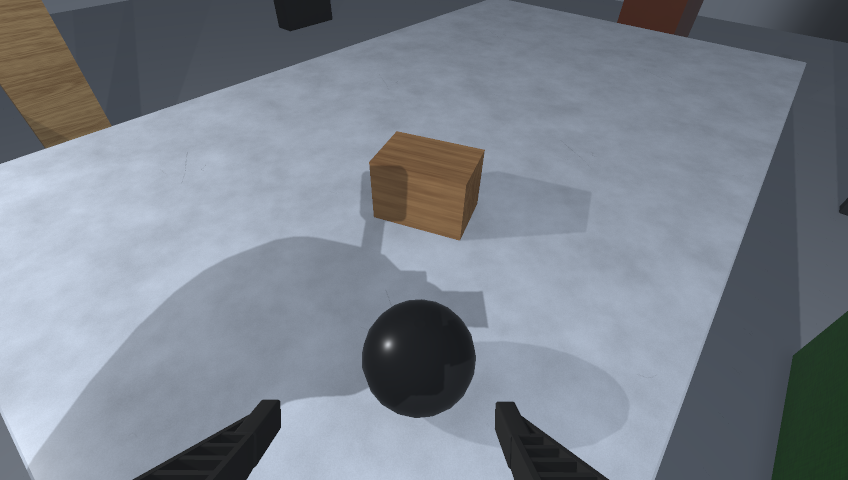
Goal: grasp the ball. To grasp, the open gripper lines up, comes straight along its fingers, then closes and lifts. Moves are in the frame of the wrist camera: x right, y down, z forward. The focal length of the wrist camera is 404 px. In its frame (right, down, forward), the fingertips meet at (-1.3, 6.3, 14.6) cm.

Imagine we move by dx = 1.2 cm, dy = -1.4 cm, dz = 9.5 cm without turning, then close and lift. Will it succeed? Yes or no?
No

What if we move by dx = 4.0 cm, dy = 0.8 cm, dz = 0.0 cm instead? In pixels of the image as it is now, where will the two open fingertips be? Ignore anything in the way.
(393, 436) and (606, 438)

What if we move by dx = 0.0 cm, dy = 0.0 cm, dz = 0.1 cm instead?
(282, 413) and (494, 414)

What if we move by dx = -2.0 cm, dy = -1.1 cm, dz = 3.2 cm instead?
(262, 358) and (437, 359)
